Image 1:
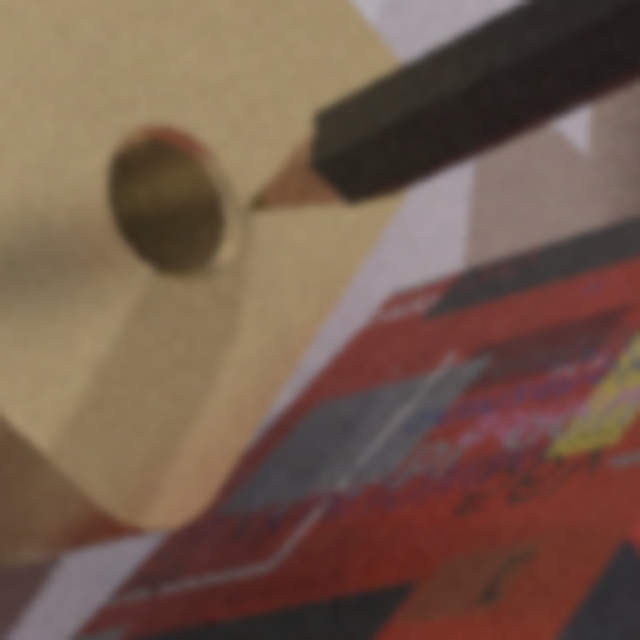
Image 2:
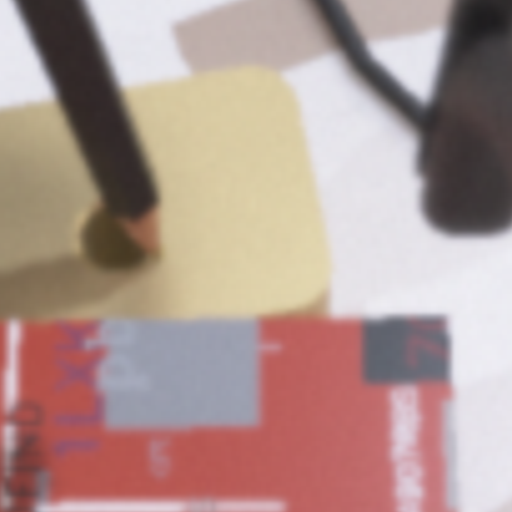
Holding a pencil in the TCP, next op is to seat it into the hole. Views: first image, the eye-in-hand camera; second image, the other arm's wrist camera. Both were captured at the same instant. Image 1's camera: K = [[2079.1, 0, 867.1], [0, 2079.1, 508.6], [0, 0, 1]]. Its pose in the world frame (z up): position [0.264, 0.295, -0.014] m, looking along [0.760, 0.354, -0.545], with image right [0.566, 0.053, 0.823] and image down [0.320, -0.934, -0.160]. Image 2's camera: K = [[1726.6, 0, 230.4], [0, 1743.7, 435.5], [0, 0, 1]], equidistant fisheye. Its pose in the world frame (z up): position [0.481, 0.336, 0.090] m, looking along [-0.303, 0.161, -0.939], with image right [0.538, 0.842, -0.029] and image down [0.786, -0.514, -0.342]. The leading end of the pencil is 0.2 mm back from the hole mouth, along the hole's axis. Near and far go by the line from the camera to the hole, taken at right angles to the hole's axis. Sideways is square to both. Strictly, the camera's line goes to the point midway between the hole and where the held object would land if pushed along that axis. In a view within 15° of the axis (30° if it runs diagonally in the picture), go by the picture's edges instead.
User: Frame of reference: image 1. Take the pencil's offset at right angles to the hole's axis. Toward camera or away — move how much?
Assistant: 8.1 mm toward the camera.
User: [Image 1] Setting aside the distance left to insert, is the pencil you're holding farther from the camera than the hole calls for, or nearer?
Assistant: Farther
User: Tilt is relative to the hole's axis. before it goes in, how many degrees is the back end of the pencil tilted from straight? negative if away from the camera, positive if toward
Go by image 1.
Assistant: +10.6°
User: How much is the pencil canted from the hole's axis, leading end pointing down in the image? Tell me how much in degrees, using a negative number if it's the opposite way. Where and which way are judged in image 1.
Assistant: 3.7
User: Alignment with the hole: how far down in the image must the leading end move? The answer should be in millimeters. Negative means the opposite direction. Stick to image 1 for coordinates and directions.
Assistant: -2.5
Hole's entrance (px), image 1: (175, 204)
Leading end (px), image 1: (252, 206)
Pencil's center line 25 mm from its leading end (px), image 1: (401, 131)
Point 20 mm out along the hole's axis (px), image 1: (329, 146)
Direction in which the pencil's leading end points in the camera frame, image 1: [-0.70, 0.15, 0.70]
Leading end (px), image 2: (159, 258)
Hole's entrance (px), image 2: (116, 234)
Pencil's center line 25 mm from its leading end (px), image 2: (121, 169)
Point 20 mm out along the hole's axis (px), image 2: (104, 175)
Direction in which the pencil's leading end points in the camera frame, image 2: [0.19, 0.44, 0.88]
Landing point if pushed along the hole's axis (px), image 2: (159, 259)
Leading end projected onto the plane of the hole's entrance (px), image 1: (250, 207)
